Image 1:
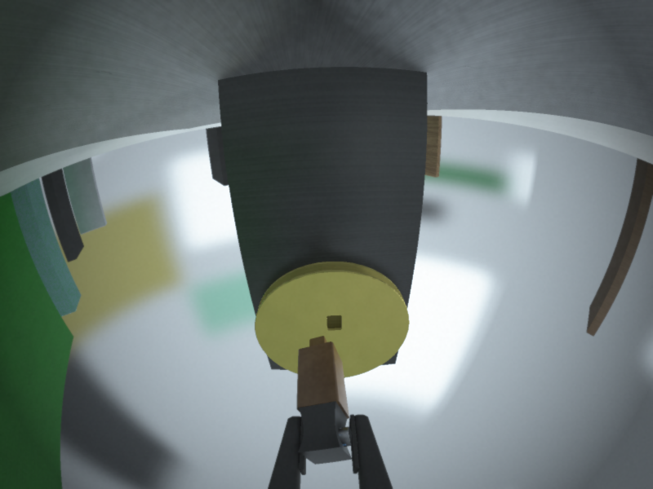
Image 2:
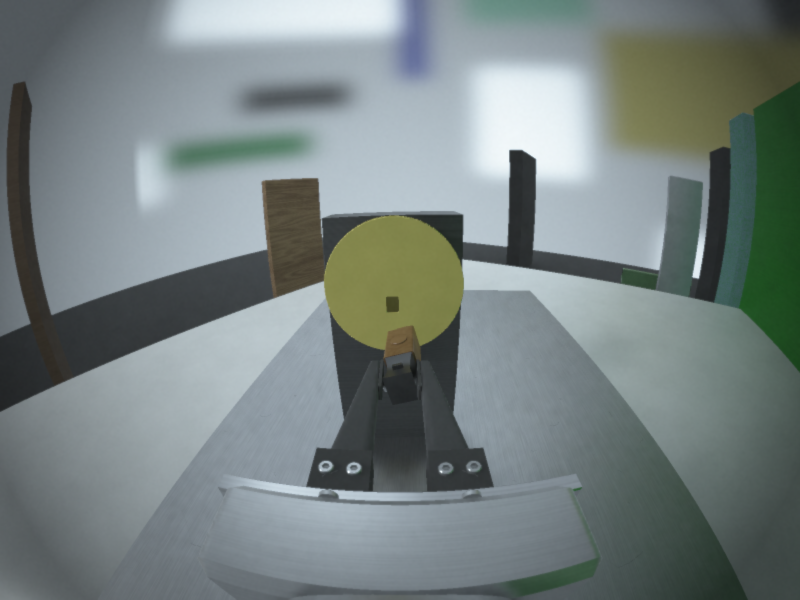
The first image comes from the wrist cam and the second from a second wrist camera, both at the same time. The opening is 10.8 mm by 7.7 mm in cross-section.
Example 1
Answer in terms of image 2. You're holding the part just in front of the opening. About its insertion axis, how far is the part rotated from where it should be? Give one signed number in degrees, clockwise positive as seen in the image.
-15°

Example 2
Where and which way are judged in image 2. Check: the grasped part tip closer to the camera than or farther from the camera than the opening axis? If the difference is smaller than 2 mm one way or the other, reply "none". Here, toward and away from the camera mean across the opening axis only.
Farther

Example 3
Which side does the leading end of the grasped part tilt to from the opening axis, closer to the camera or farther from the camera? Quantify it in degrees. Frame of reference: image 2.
Closer, 1°

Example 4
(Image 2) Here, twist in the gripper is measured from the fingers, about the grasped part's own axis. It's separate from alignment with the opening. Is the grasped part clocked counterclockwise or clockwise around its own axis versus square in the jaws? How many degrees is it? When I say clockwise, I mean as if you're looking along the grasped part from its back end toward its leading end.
Counterclockwise, 17°
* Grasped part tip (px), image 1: [320, 344]
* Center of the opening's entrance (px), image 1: [334, 323]
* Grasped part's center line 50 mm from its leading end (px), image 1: [326, 456]
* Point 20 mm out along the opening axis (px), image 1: [336, 352]
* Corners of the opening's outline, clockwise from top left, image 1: [326, 315], [341, 315], [341, 329], [327, 330]
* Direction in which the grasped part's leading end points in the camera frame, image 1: [-0.05, -0.42, 0.90]
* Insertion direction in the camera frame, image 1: [-0.02, -0.45, 0.89]
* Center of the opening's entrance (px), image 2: [392, 304]
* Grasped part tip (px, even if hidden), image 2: [404, 334]
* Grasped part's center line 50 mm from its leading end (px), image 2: [401, 389]
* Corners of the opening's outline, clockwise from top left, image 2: [385, 296], [398, 296], [399, 312], [386, 313]
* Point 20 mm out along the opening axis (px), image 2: [391, 317]
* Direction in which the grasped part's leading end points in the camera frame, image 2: [0.04, -0.36, 0.93]
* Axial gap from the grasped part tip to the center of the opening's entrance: 23 mm
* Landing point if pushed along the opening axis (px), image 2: [404, 318]
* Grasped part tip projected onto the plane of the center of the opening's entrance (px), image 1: [320, 310]

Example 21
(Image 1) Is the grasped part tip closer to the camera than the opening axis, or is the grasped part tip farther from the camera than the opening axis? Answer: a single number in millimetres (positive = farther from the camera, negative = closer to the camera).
-9

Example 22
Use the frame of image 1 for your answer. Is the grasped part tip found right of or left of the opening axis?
Left

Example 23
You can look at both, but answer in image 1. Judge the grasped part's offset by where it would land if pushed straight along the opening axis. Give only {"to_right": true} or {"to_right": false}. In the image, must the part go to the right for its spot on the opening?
{"to_right": true}
